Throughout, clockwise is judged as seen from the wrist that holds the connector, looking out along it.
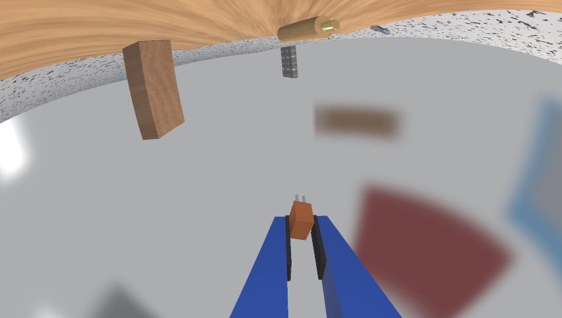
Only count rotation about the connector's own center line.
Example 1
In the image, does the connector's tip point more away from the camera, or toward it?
away
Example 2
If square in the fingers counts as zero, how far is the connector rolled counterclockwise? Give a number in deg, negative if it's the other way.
-14
